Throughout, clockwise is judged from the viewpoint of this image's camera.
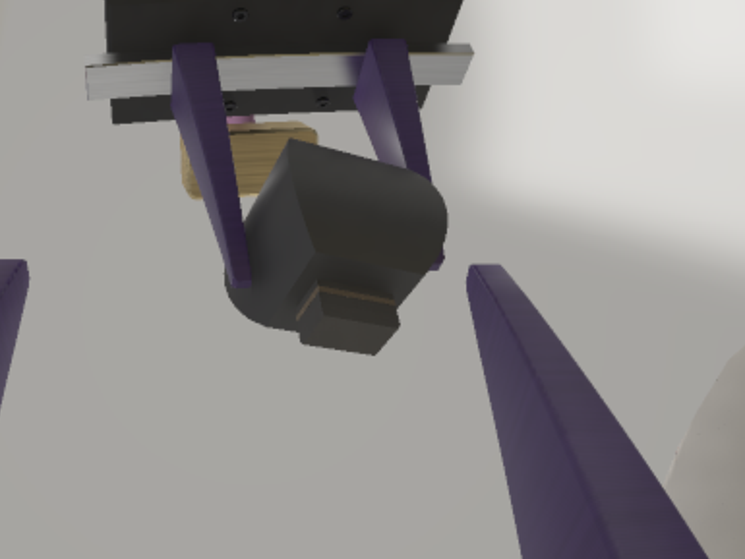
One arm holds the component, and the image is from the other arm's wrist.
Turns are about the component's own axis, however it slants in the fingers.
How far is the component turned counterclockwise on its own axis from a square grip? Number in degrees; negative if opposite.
-17
